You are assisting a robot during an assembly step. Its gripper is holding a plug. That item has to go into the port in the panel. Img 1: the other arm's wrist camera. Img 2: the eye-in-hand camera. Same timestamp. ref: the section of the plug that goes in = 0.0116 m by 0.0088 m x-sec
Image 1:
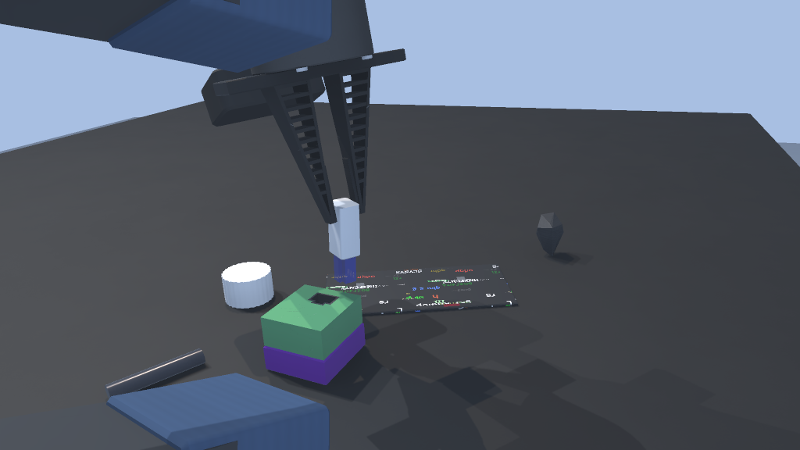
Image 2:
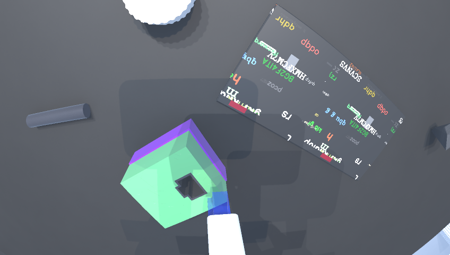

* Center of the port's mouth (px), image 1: x=323, y=298
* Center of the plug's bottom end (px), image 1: x=345, y=278
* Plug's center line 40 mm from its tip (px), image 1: x=343, y=209
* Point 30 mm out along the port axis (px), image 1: x=319, y=247
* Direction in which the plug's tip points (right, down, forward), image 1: [-0.01, 0.93, 0.36]
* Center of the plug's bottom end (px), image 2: x=219, y=200
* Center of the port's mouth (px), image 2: x=191, y=187
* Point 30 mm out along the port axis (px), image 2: x=187, y=235
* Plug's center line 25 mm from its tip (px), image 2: x=225, y=245
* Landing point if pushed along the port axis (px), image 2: x=219, y=189
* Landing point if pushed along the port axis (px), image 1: x=346, y=292

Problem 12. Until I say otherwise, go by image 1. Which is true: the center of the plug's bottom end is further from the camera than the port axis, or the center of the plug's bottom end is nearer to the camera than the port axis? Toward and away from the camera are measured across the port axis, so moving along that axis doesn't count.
Further

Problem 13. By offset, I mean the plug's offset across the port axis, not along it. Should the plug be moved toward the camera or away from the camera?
toward the camera

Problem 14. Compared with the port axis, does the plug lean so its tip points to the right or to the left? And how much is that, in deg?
Left, 2°

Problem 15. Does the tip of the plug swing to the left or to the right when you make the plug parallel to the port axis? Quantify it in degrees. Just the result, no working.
Right, 2°

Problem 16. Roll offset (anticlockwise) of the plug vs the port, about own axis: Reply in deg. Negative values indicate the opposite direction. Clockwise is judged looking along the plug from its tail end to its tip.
-30

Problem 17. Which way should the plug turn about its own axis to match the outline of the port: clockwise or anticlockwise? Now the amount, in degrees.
Anticlockwise, 30°

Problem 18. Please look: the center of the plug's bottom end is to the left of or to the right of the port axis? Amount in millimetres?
Right, 13 mm

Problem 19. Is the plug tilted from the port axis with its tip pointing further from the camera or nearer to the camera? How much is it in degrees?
Further, 1°

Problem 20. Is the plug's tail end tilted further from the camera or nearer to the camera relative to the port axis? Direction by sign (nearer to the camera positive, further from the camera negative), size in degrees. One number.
1
